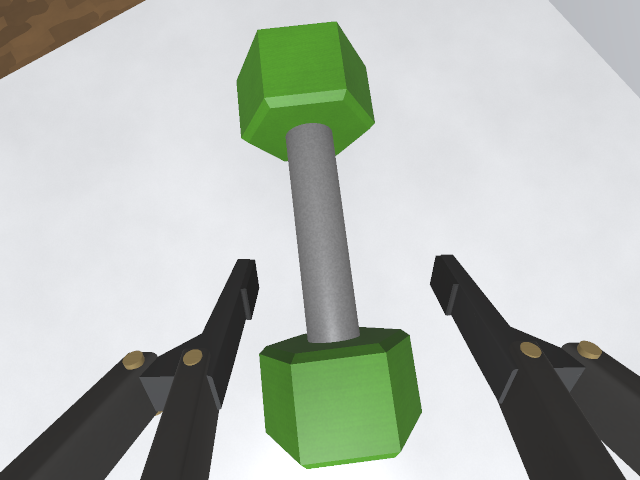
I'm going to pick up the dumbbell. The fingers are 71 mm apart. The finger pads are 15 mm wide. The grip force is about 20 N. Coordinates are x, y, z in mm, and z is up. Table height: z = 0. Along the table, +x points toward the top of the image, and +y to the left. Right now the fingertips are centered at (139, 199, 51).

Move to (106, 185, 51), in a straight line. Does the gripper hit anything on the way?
Yes.

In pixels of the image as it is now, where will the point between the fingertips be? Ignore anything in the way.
(382, 356)
